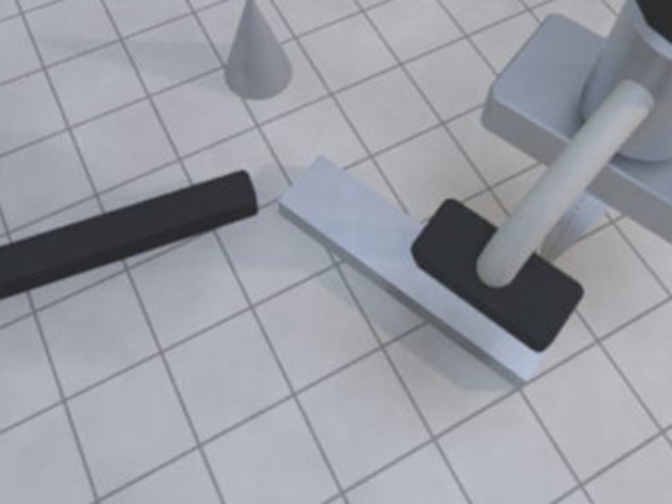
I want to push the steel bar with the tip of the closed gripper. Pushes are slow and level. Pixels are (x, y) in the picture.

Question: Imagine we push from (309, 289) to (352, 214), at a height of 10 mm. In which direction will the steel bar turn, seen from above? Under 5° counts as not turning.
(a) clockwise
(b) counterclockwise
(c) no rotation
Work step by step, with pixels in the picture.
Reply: In the picture, it goes mostly up.
The center of mass is at (413, 264).
The push's line passes left of the center of mass.
Pushing up, left of the center of mass, turns it clockwise.
Answer: a
